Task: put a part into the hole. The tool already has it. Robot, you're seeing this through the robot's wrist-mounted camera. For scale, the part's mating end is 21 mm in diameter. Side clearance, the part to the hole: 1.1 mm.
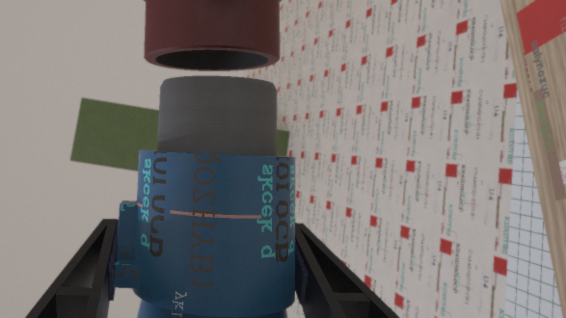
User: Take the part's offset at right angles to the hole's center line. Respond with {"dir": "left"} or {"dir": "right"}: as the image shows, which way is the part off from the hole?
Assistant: {"dir": "right"}

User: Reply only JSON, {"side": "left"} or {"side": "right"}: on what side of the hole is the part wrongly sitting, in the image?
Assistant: {"side": "right"}

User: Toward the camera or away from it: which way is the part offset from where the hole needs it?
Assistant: Toward
